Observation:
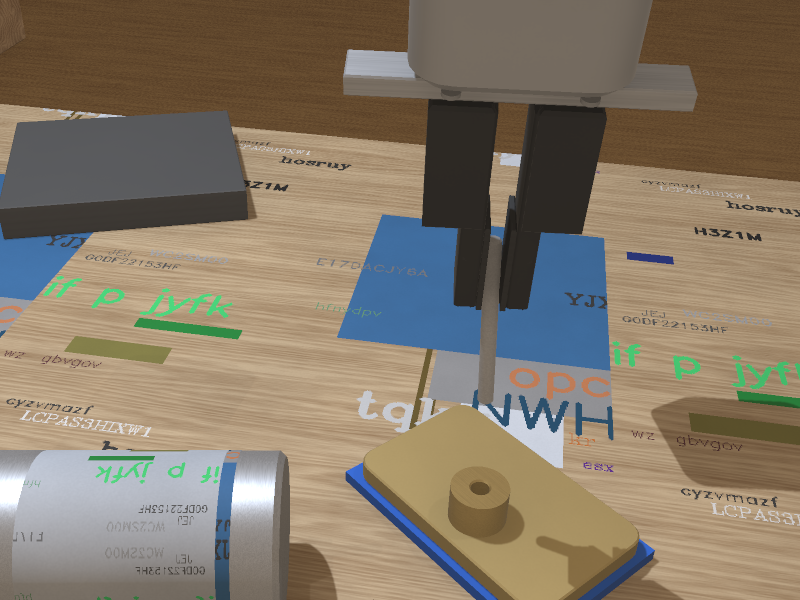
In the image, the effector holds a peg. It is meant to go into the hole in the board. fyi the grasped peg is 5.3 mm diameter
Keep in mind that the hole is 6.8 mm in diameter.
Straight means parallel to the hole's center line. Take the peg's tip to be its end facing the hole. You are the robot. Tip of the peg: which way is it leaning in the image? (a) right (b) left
a

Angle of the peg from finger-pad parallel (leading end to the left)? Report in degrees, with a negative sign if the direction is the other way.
-2
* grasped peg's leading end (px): [485, 400]
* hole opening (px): [480, 487]
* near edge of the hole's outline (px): [479, 493]
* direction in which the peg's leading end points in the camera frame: [0.01, 0.85, 0.52]
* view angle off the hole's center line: 46 degrees
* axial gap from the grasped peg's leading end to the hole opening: 40 mm
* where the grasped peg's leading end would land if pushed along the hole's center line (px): [475, 487]
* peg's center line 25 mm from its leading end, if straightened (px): [491, 340]
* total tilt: 3 degrees
